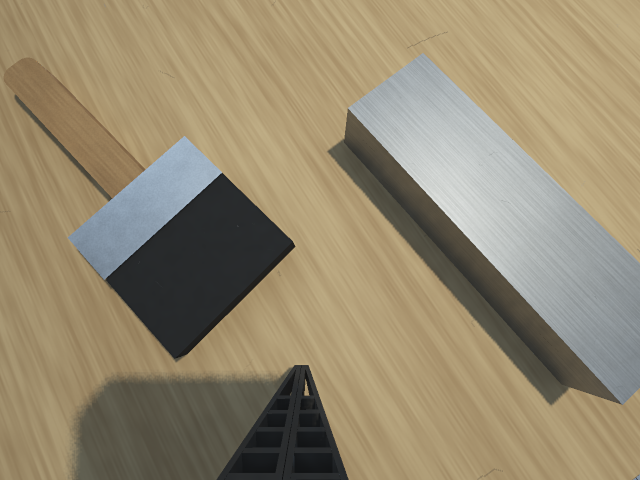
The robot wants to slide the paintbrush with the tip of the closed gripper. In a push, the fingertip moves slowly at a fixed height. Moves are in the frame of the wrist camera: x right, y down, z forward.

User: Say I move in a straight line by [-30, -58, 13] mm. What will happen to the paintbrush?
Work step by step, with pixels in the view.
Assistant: The push goes from [301, 369] to [235, 228].
In the view, it goes mostly up.
The center of mass is at [149, 204].
The push's line passes right of the center of mass.
Pushing up, right of the center of mass, turns it counterclockwise.
Answer: It slides, and turns counterclockwise by about 10° (seen from above).
